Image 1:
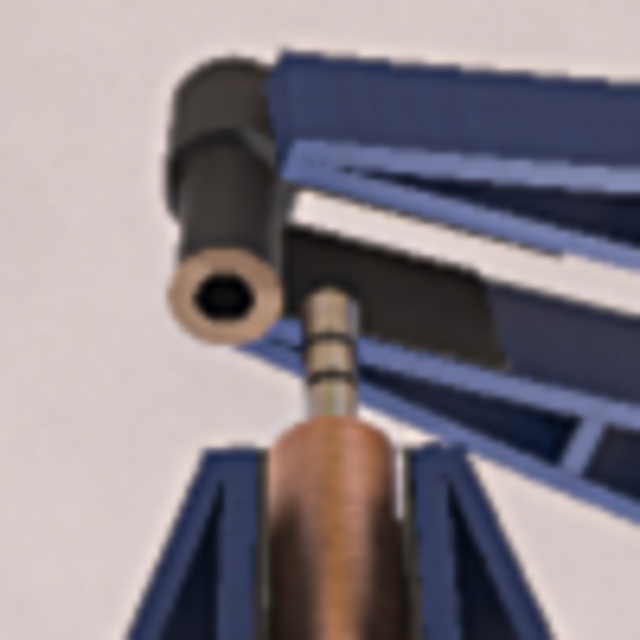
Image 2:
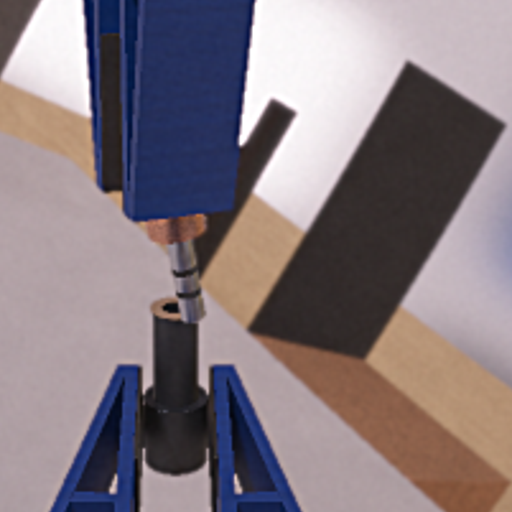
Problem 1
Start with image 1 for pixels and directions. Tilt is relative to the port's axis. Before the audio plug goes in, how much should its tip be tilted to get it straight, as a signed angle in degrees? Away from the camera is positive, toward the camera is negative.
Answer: +11.0°

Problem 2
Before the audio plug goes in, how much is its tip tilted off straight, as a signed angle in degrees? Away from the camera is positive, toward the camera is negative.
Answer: -11.0°

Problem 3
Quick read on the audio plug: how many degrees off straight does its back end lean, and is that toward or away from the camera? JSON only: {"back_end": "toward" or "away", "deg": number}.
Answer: {"back_end": "away", "deg": 11.0}

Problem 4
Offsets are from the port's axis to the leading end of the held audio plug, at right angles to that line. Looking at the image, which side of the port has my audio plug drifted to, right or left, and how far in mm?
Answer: Right, 7 mm

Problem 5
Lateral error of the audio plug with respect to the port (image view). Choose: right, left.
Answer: Right

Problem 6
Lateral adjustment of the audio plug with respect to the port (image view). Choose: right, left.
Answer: Left
